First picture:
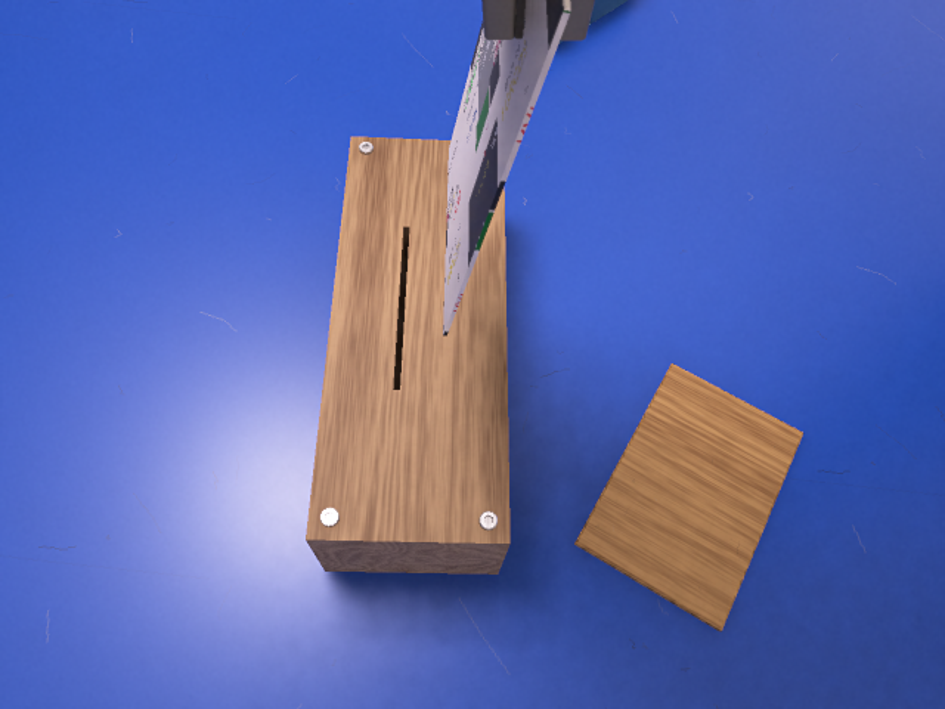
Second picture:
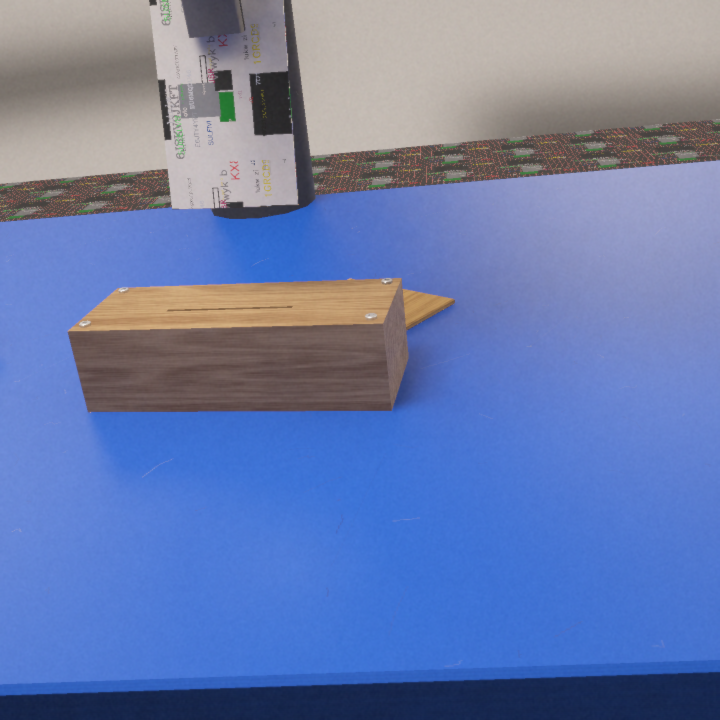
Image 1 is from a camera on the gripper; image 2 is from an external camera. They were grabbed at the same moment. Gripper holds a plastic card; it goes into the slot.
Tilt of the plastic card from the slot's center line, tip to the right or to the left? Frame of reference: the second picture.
Left

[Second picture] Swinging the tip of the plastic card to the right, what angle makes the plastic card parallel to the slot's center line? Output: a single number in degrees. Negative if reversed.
4

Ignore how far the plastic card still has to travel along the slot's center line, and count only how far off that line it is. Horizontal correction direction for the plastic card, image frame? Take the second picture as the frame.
left

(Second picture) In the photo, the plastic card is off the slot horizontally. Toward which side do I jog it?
The left side

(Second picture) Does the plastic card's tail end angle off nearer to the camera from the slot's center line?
No

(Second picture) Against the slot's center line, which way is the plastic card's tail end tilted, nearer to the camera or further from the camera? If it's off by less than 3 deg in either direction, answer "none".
Further

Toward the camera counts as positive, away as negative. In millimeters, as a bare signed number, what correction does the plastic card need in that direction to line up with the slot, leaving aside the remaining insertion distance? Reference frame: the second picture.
10

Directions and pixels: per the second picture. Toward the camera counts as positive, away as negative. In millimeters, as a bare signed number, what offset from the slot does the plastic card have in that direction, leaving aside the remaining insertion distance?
-10

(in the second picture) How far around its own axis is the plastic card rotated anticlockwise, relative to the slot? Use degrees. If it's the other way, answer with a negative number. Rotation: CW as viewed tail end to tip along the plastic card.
0

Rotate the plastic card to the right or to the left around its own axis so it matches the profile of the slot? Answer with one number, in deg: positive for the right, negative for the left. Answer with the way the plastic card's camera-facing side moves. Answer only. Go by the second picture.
0
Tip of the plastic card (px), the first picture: [447, 236]
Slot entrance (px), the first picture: [401, 303]
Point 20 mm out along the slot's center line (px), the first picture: [399, 263]
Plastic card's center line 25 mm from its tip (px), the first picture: [468, 167]
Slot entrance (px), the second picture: [228, 308]
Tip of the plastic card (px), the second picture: [234, 207]
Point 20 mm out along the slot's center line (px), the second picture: [220, 263]
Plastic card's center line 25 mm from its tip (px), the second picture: [228, 145]
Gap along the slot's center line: 40 mm
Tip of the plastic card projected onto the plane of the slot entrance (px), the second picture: [249, 297]
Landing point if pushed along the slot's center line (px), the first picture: [444, 320]

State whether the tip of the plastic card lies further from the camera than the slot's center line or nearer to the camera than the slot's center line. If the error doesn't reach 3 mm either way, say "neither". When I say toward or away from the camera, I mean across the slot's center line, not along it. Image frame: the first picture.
Nearer

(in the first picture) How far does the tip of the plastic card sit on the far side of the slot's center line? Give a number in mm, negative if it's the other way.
-6
